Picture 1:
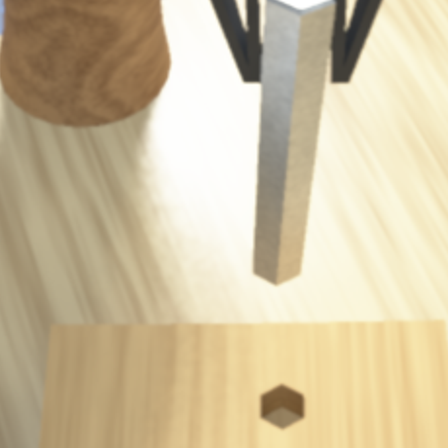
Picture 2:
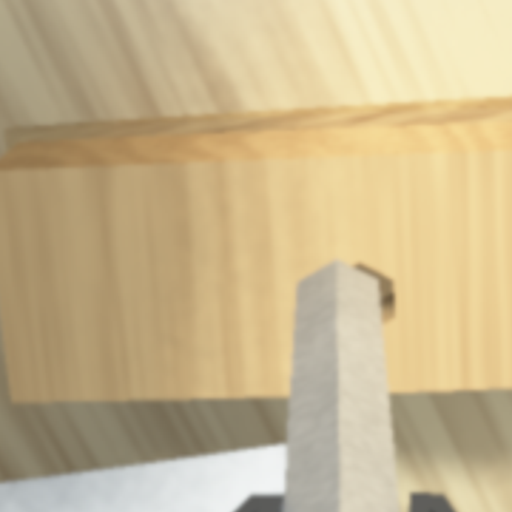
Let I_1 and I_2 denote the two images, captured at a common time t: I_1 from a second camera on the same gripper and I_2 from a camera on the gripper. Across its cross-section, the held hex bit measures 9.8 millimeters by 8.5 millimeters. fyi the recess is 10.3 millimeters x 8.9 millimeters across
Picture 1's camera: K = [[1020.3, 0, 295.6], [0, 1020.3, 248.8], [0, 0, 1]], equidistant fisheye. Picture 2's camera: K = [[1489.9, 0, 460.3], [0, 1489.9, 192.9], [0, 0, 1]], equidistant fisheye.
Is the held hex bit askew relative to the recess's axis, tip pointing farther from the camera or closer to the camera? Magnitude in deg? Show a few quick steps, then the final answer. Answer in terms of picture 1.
Tip at (276, 264)
50 mm back along its center line: (292, 76)
If it were straight, that would be at (275, 67)
The difference has a component of 8.7 px closer to the camera
At about 5.4 px/mm, that's 8.7 / 5.4 = 1.6 mm
Its rear end leans asin(1.6 / 50) = 2° that way, so its tip points farther from the camera
Answer: 2 deg farther
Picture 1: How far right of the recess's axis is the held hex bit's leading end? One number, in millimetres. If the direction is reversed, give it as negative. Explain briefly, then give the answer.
Tip at (276, 264), recess at (282, 406)
Gap along the axis ≈ 35.3 mm
Pushed straight in, it lands at (277, 355)
Its miss has a component of 5.2 px left
Scale that way ≈ 4.95 px/mm
Offset = 5.2 / 4.95 = 1.1 mm
Answer: -1.1
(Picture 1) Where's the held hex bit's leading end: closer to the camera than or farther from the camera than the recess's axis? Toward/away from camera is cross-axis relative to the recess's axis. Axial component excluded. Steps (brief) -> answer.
Picture 1: tip at (276, 264), recess at (282, 406)
Picture 2: tip at (338, 301), recess at (360, 299)
Let g be the gap along the axis, d the offset away from picture 1's camera, and s the offset to the right in picture 1
s ≈ -1.1 mm
In picture 1 it looks 24.8 mm out along the axis: 0.41 g + 0.91 d + 0.01 s = 24.8
In picture 2 it looks 0.4 mm out along the axis: 0.31 g - 0.94 d - 0.11 s = 0.4
Solving: g = 35.3 mm, d = 11.4 mm
Answer: Farther
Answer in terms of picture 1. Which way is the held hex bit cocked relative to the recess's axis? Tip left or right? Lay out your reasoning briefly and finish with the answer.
Tip at (276, 264)
50 mm back along its center line: (292, 76)
If it were straight, that would be at (275, 67)
The difference has a component of 16.9 px right
At about 7.41 px/mm, that's 16.9 / 7.41 = 2.3 mm
Its rear end leans asin(2.3 / 50) = 3° that way, so its tip points left
Answer: Left
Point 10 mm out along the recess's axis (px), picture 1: (282, 385)
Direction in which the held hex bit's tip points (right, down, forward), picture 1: [-0.06, 0.52, 0.85]
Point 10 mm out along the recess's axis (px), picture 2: (358, 324)
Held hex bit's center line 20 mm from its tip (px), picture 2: (339, 374)
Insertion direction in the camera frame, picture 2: [-0.04, -0.24, 0.97]
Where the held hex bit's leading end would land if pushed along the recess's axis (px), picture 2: (349, 215)
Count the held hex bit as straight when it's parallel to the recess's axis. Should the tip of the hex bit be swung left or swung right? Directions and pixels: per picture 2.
It should be swung right.
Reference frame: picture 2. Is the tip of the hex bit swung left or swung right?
It's swung left.
